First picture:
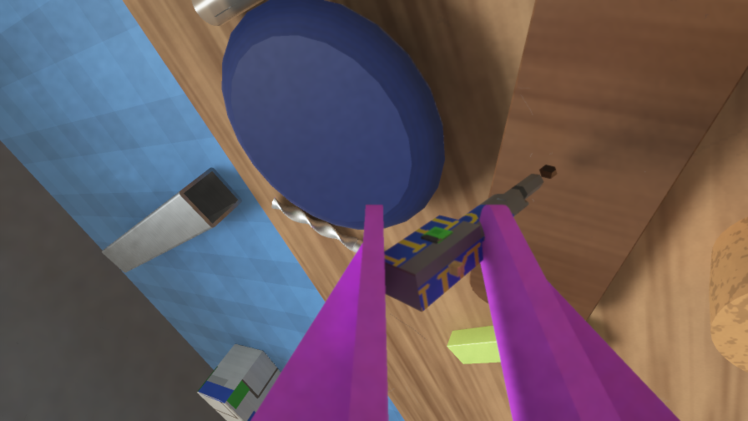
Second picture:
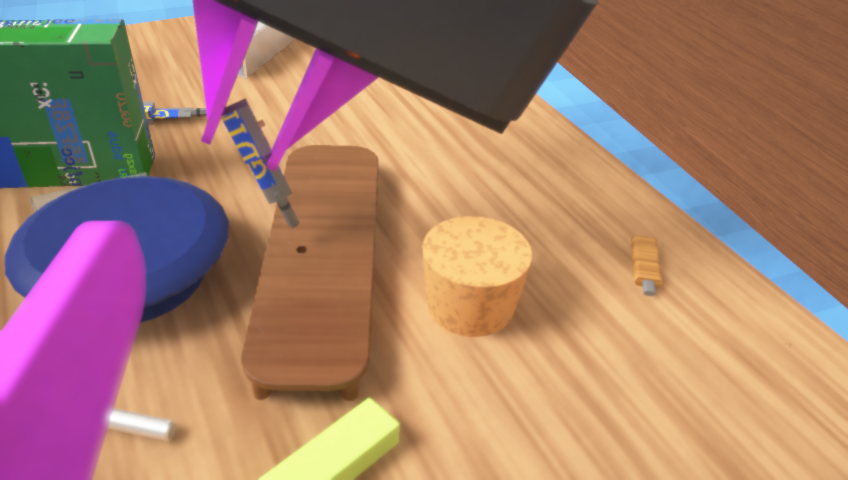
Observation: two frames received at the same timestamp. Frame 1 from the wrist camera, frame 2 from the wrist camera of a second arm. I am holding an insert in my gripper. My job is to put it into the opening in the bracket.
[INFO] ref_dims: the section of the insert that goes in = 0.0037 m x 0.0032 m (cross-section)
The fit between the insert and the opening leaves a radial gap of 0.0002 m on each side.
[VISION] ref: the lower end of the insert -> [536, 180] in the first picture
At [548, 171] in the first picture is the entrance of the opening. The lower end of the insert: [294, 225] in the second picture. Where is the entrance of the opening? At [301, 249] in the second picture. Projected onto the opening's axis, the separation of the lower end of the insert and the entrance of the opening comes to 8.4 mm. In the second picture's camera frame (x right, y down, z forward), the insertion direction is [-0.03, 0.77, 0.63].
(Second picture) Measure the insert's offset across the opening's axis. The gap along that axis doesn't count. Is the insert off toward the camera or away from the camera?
away from the camera

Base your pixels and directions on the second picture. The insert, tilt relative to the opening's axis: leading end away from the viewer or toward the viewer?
Toward

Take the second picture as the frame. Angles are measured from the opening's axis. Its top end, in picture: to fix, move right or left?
right

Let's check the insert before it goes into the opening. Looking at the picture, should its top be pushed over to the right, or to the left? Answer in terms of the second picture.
Right

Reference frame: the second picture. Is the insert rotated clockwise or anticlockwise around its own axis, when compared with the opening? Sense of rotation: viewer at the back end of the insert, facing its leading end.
Anticlockwise

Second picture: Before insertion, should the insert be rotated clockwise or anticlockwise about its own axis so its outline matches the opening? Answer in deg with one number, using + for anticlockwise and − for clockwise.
-19
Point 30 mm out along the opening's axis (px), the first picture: [526, 258]
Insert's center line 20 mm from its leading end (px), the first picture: [485, 218]
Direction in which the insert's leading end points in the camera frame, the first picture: [0.72, -0.42, 0.56]
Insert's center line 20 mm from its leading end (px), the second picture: [268, 175]
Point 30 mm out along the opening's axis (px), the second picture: [295, 176]
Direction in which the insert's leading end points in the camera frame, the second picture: [0.32, 0.78, 0.54]
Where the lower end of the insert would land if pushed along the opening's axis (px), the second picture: [296, 244]
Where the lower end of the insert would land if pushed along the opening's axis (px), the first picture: [541, 160]
